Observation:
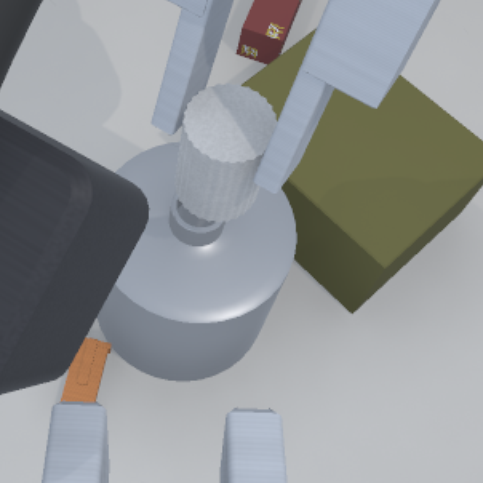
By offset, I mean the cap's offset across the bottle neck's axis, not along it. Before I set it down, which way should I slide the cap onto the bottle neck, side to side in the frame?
Left

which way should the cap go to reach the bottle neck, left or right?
left

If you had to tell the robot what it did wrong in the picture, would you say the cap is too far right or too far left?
I'd say it's too far right.

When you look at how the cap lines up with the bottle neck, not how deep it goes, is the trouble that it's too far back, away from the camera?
No
